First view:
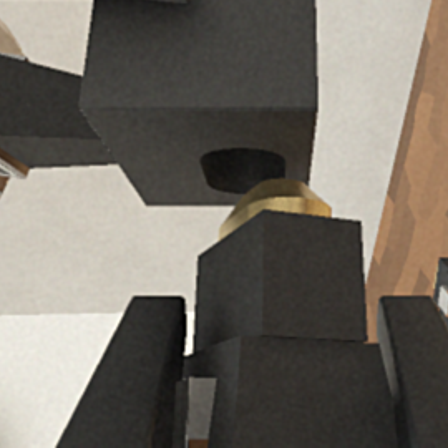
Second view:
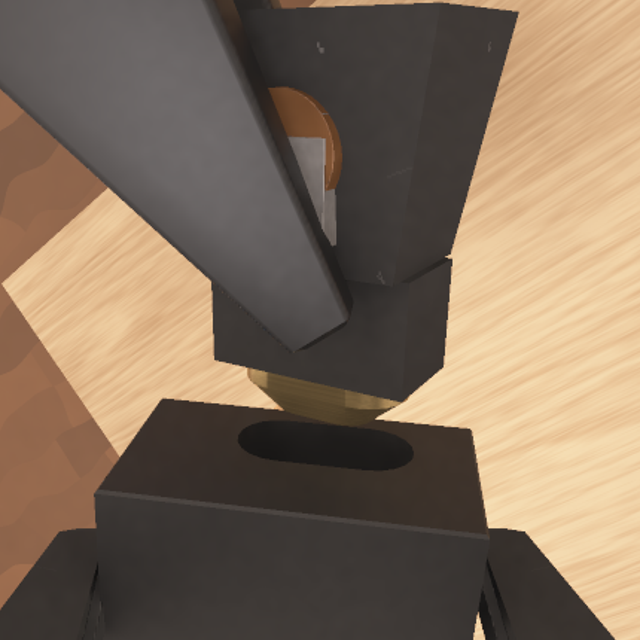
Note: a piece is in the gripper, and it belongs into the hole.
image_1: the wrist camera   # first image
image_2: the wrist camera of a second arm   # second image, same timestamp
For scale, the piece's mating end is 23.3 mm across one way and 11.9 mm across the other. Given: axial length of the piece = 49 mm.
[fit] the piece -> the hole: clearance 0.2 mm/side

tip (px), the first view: (272, 193)
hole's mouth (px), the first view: (244, 173)
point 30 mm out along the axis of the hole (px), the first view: (239, 397)
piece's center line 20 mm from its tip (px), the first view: (271, 339)
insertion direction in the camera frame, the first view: [0.00, -0.90, 0.44]
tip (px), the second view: (326, 409)
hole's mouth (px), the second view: (324, 444)
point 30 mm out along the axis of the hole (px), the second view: (340, 219)
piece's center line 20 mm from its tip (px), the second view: (329, 266)
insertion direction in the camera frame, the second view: [-0.03, 0.92, 0.39]
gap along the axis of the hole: 3.1 mm
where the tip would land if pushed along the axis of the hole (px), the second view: (324, 430)
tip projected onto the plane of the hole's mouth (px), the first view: (272, 172)
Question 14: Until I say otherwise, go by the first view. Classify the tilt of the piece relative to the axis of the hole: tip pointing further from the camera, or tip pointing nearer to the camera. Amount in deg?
2° further
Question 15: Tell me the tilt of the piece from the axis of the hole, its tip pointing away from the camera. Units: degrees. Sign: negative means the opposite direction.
2
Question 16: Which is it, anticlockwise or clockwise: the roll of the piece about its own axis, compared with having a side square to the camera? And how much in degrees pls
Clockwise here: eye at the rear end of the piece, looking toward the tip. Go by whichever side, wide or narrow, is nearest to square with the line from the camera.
22° clockwise
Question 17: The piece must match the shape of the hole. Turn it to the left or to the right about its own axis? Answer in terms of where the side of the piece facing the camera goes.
left
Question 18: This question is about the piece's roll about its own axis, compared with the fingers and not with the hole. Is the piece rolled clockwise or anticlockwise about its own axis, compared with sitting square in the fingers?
clockwise
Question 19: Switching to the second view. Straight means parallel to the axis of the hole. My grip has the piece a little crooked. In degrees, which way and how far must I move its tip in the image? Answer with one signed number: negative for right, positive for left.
2°
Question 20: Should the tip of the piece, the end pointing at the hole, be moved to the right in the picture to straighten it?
No
